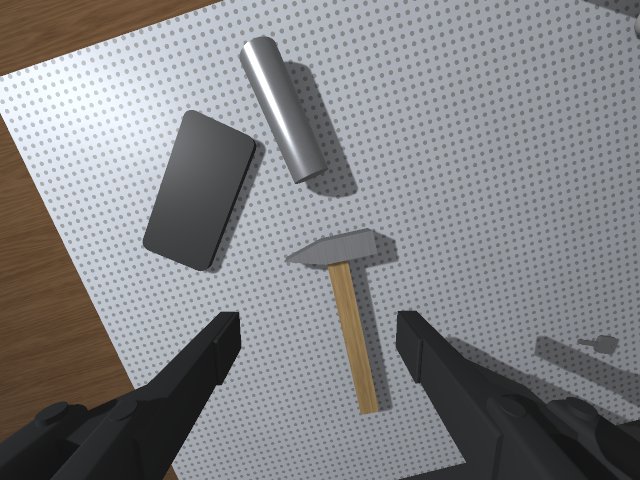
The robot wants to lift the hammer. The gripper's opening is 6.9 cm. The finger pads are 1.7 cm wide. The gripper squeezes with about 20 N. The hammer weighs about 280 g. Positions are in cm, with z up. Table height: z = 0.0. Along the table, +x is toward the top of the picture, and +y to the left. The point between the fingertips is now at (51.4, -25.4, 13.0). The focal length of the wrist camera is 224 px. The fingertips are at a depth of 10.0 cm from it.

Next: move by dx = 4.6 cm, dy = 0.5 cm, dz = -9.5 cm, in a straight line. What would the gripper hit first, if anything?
Nothing

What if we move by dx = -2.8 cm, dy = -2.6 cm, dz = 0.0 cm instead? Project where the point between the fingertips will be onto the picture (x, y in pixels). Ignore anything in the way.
(374, 384)

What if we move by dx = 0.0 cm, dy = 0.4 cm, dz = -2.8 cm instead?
(311, 302)
